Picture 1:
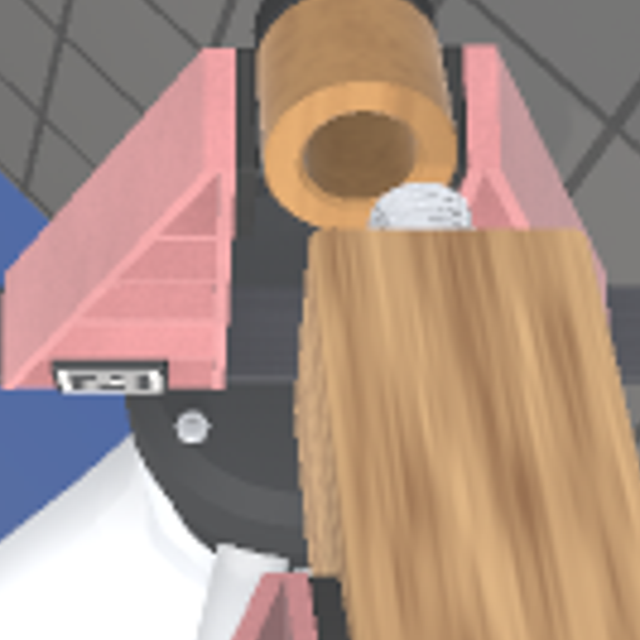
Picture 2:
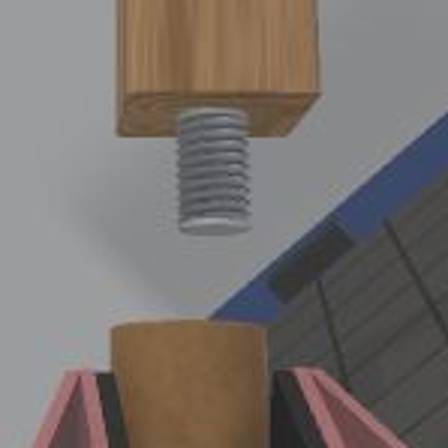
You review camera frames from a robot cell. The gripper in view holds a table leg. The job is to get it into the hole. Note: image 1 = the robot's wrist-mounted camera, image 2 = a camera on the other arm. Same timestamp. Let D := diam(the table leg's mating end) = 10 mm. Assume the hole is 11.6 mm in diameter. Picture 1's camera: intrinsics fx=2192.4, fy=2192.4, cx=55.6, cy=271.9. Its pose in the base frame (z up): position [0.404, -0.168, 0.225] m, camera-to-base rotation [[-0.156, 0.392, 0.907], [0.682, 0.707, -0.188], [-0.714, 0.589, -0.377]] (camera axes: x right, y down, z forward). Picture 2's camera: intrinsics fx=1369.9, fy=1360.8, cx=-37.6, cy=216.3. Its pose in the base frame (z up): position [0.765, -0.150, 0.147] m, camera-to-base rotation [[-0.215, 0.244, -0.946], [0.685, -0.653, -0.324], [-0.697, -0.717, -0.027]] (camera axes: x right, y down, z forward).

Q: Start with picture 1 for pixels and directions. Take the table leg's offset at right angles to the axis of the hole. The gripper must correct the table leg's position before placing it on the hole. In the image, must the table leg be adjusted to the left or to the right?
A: To the left
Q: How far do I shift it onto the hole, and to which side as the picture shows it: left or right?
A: 4.8 mm to the left
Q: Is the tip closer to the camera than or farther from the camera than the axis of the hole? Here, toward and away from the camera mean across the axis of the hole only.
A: closer
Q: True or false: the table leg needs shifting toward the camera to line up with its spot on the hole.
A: False
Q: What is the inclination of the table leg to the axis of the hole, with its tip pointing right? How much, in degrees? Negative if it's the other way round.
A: 0.0
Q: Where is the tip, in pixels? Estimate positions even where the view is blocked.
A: (418, 218)
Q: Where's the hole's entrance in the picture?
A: (361, 161)
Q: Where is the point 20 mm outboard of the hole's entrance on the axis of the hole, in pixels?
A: (378, 292)
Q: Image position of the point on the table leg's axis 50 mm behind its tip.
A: (482, 627)
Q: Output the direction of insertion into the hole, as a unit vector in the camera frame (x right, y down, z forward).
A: [0.02, -0.66, 0.75]
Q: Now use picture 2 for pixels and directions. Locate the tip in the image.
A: (214, 230)
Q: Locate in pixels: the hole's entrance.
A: (187, 327)
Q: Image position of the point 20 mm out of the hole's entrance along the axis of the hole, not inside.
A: (185, 175)
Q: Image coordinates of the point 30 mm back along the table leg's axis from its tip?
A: (210, 14)
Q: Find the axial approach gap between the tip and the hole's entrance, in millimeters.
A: 13.4 mm
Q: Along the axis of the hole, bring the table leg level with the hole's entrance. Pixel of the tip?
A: (215, 330)
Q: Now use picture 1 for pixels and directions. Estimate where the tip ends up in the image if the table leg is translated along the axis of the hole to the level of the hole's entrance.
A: (405, 133)
